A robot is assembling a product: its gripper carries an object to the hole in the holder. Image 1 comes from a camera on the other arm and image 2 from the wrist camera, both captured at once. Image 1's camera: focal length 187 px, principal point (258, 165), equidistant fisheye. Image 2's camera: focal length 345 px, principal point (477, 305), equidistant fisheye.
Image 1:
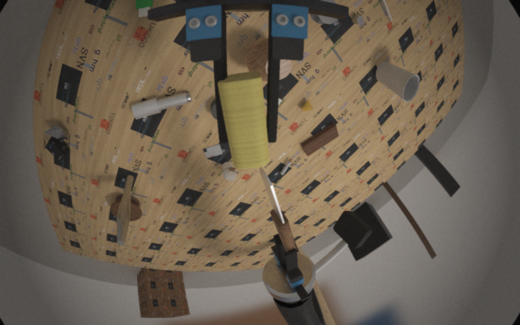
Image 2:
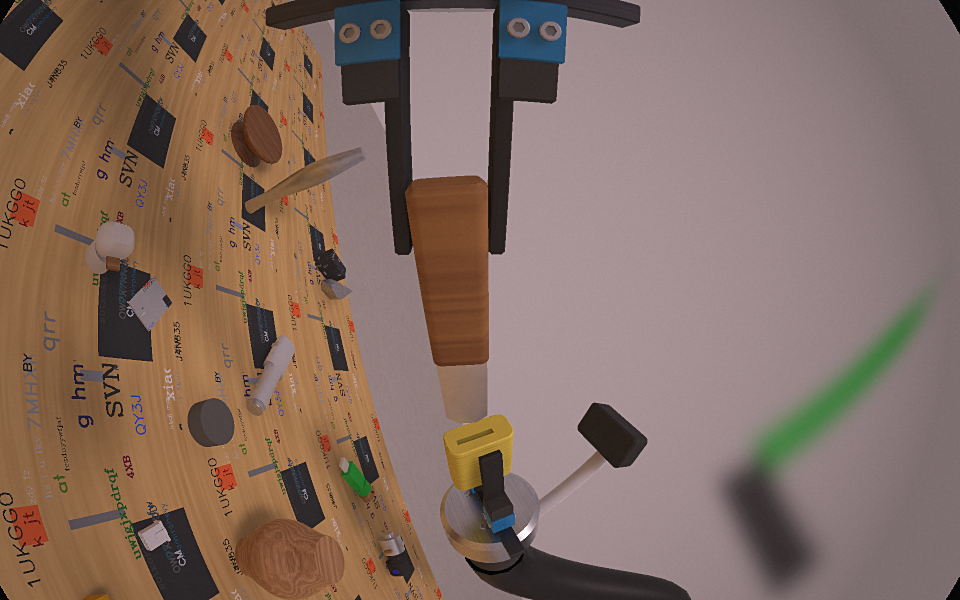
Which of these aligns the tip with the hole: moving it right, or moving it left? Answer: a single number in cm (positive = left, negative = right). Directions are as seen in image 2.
-0.35
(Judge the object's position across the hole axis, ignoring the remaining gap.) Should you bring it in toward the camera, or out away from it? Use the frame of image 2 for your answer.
Out away from it
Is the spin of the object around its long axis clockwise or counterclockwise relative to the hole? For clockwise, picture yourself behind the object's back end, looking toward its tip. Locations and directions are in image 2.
Clockwise
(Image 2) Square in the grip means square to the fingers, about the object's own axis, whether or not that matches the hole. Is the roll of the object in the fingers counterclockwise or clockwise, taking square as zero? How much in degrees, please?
Counterclockwise, 1°
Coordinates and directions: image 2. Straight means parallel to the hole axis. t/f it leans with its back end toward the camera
true
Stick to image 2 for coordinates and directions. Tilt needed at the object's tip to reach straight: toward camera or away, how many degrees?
Toward, 11°
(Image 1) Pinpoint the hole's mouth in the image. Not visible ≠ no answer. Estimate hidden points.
(253, 147)
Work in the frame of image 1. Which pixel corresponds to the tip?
(262, 169)
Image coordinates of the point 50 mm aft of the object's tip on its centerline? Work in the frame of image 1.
(277, 211)
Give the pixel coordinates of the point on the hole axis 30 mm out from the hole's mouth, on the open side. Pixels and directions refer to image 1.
(258, 183)
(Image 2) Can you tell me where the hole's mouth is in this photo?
(475, 436)
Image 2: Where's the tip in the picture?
(467, 422)
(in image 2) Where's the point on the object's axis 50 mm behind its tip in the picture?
(462, 367)
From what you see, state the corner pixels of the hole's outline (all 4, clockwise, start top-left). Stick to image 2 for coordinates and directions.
(455, 440), (491, 428), (494, 432), (458, 445)
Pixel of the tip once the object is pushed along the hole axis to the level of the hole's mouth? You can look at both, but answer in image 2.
(469, 444)
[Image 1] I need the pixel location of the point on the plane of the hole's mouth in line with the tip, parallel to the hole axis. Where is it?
(259, 143)
